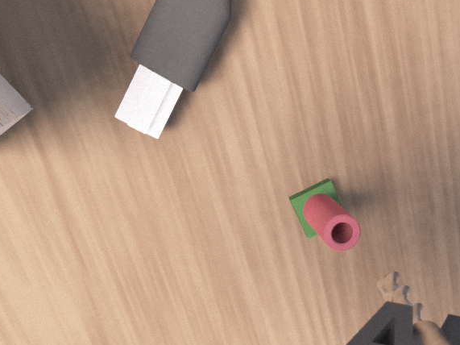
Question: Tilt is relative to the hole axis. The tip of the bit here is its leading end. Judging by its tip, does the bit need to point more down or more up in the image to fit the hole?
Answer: up
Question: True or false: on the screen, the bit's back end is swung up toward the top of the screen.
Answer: True
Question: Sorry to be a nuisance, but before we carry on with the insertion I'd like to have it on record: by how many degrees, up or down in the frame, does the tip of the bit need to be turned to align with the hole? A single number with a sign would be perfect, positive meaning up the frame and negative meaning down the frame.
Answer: +10°
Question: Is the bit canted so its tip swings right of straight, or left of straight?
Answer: Right
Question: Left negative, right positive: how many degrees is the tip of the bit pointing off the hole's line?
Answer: 13°
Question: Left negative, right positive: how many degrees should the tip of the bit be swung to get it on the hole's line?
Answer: -13°
